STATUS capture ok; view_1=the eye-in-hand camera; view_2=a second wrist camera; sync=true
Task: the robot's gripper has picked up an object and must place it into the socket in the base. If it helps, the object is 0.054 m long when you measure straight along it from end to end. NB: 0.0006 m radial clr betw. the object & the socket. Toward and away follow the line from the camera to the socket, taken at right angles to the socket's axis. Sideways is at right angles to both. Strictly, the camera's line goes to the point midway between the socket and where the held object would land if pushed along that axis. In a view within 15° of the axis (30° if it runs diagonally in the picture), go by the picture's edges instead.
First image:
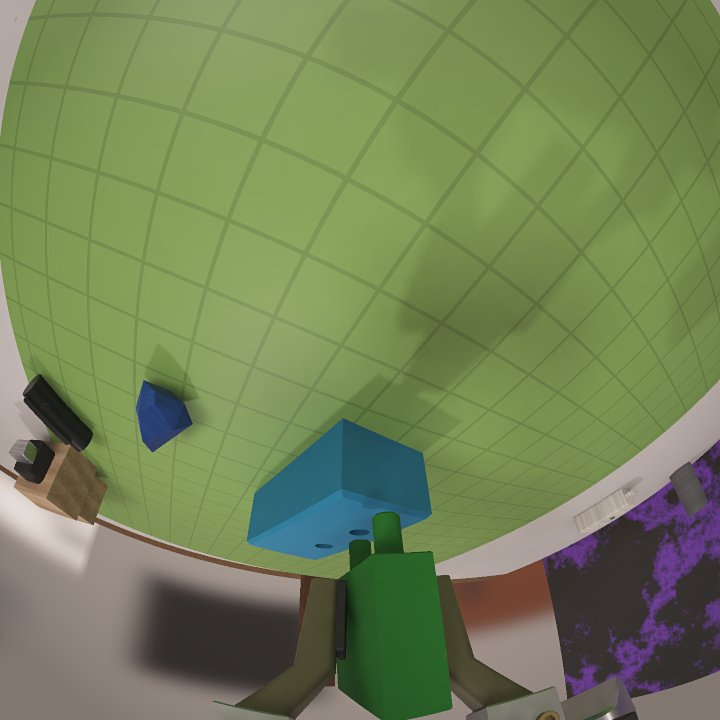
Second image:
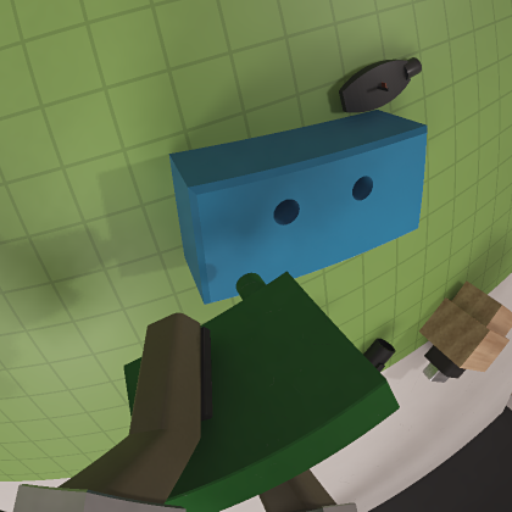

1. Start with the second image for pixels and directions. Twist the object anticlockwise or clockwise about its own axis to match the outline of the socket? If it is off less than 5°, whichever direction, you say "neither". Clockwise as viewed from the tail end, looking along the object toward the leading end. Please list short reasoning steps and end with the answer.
Across its leading end, its midline runs from [151, 338] to [258, 275]
Matched to the socket, that would run from [142, 322] to [264, 292]
So it's rolled about 23° anticlockwise
Answer: Clockwise
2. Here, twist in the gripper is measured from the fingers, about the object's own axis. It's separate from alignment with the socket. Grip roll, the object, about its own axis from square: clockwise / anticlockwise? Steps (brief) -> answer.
Across its leading end, its midline runs from [151, 338] to [258, 275]
Square in the fingers, that would run from [162, 346] to [250, 266]
So it's rolled about 15° clockwise
Answer: Clockwise
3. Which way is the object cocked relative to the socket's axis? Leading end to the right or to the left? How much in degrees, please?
1° left
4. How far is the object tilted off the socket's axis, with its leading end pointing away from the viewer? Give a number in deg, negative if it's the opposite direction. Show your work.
If it were straight, the object would be seen about 44° from end-on
It's seen about 41° from end-on
Its tail end leans 44 - 41 = 3° toward the viewer, so its leading end points away from the viewer
Answer: 3
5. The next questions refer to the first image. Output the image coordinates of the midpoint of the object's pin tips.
[371, 530]
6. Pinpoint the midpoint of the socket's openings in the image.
[340, 540]
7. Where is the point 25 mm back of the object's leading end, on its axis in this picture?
[376, 607]
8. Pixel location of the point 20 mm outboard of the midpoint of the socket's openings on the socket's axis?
[340, 581]
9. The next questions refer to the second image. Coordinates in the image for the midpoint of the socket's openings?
[326, 200]
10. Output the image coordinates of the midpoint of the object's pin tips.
[205, 309]
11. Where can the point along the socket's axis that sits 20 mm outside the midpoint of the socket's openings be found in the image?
[364, 228]
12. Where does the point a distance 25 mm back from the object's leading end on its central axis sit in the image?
[233, 369]
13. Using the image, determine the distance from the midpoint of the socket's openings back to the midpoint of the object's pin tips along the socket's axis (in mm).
11.0
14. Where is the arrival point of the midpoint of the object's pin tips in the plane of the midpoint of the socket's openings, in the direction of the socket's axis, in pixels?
[195, 286]
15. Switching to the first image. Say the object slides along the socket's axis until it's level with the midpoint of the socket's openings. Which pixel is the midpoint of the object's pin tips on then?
[370, 499]
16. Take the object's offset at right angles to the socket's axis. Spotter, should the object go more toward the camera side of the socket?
No
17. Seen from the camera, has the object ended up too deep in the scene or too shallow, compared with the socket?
Too shallow
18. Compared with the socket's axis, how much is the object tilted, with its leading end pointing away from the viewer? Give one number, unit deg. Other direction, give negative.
-2
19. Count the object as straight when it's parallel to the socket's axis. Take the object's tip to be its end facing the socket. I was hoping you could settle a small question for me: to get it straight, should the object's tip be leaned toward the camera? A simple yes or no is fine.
No
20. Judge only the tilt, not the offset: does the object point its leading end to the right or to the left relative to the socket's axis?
Left
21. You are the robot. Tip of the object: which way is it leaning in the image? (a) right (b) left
b
